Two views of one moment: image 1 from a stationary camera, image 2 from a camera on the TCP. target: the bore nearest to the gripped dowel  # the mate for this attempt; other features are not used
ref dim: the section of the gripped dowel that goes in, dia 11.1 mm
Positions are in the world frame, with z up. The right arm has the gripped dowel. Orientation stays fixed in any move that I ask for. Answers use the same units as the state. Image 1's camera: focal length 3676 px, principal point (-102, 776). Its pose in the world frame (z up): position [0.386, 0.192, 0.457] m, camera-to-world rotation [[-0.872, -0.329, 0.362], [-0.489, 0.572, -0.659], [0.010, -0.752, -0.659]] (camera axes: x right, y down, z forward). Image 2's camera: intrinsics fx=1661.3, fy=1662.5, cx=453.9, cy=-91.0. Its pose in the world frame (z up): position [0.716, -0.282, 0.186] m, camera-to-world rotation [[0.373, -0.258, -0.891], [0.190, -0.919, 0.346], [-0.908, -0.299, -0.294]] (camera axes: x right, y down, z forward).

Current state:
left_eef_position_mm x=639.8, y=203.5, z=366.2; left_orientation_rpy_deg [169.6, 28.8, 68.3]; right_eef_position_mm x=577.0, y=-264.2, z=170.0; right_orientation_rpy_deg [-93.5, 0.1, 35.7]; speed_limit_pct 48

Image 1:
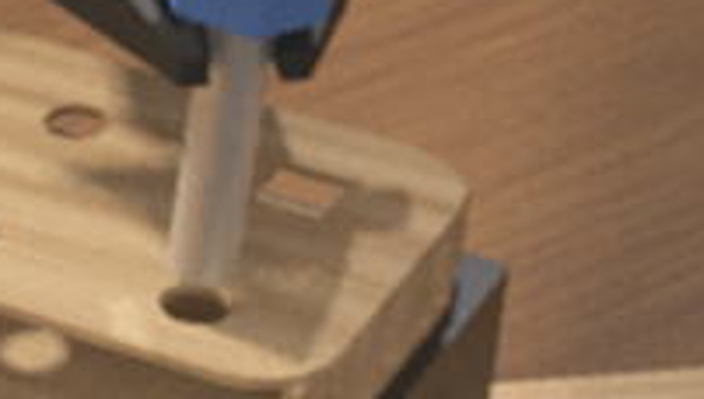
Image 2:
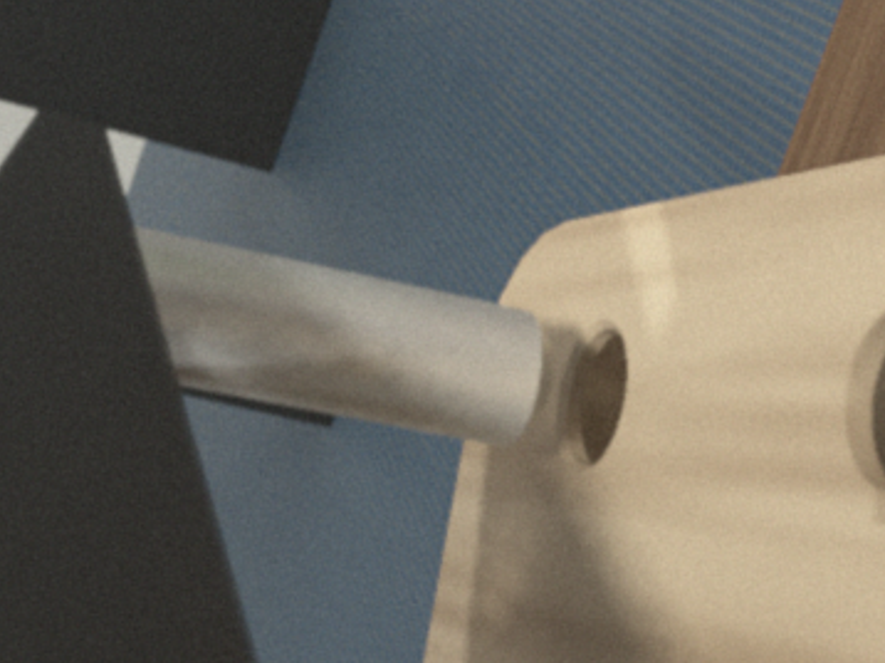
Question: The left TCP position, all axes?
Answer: x=639.8, y=203.5, z=366.2

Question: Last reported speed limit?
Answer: 48%
